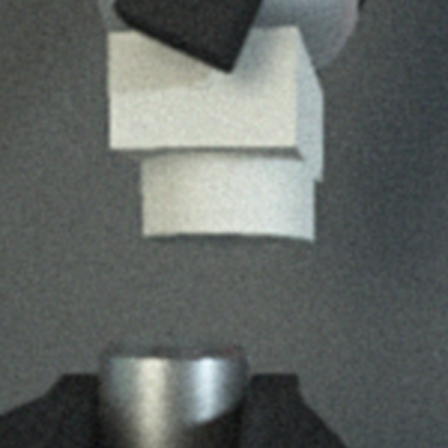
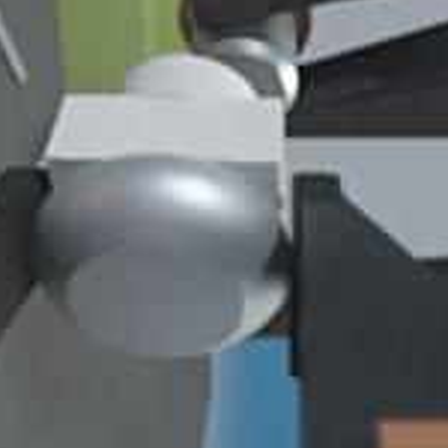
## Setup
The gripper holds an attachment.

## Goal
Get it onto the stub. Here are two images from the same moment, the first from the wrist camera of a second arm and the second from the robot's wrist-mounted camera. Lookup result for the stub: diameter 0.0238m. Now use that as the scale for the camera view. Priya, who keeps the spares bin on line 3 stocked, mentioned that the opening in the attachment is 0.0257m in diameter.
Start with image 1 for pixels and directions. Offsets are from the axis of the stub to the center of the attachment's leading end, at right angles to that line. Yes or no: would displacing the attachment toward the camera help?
Yes
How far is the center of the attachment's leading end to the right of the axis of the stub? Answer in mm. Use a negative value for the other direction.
8.5
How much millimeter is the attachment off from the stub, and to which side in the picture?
8.5 mm to the right
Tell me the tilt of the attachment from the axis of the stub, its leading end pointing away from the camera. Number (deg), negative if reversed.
-1
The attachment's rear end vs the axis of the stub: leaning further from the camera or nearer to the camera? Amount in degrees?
1° further
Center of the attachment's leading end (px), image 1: [229, 240]
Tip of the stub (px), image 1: [175, 341]
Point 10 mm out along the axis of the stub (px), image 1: [175, 277]
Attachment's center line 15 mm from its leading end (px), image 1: [229, 146]
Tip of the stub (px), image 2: [240, 92]
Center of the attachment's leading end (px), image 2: [188, 115]
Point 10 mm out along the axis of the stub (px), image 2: [237, 121]
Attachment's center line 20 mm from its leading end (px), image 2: [175, 188]
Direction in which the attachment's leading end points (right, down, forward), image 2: [0.01, -0.71, 0.71]
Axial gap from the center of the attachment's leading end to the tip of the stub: 16.4 mm
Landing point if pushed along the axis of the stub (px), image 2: [195, 66]
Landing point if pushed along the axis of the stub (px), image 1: [227, 339]
